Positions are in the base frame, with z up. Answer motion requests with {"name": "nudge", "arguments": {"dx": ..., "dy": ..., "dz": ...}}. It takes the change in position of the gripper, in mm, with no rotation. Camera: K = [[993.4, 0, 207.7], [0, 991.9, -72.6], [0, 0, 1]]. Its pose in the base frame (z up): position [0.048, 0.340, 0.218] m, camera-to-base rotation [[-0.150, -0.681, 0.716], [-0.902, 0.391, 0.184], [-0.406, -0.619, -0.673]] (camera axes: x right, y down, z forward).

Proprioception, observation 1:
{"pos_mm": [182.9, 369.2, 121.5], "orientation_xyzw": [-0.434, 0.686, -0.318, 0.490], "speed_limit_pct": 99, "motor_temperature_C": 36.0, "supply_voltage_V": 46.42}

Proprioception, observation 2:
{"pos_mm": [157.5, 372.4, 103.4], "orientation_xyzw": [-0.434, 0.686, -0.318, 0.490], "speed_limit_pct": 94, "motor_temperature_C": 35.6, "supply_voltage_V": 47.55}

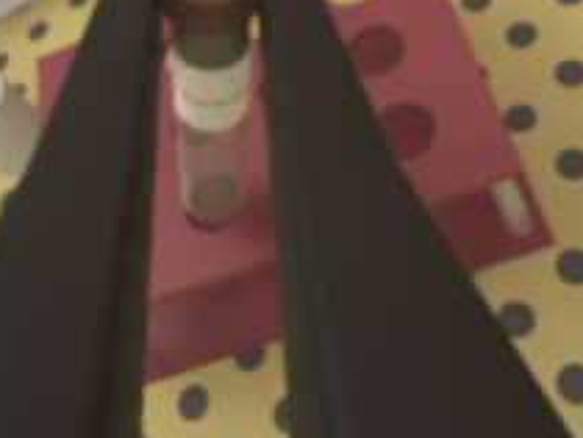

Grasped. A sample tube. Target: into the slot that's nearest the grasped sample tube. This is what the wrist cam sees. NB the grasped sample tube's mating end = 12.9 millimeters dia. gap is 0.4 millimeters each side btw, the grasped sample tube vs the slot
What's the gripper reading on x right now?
157.5 mm
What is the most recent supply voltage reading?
47.55 V
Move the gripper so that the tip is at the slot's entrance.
{"name": "nudge", "arguments": {"dx": 3.3, "dy": 2.8, "dz": -7.9}}
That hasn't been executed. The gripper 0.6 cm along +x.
{"name": "nudge", "arguments": {"dx": 6.0, "dy": 0.0, "dz": 0.0}}
